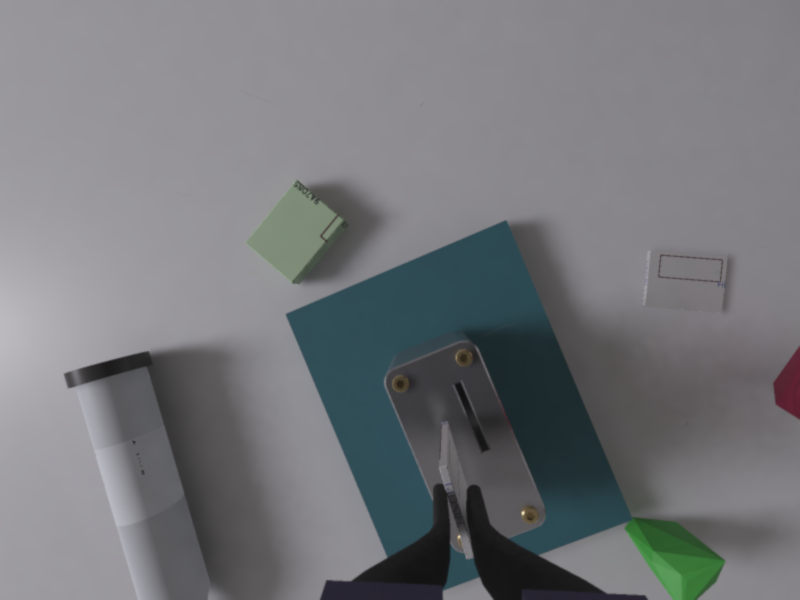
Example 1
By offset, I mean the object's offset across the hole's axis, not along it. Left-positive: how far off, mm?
8.7 mm

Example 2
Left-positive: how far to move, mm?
-8.7 mm

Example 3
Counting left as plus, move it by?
-8.7 mm

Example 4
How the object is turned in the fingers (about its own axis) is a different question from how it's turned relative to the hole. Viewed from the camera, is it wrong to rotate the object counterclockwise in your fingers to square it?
Yes

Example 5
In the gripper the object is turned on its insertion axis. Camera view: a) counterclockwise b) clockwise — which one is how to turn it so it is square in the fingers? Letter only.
b

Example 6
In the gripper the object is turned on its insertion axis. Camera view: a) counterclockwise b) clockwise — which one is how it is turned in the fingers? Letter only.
a

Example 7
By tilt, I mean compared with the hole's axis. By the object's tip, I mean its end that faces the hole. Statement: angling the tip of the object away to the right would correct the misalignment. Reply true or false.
false

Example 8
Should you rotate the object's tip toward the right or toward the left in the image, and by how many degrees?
Toward the left, 3.9°

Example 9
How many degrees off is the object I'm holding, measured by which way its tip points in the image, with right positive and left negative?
3.9°

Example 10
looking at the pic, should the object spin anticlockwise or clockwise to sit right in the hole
anticlockwise

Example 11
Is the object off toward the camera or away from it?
away

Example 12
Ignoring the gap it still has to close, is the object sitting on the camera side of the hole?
No

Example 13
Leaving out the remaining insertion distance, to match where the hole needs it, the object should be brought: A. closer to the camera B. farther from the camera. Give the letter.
A
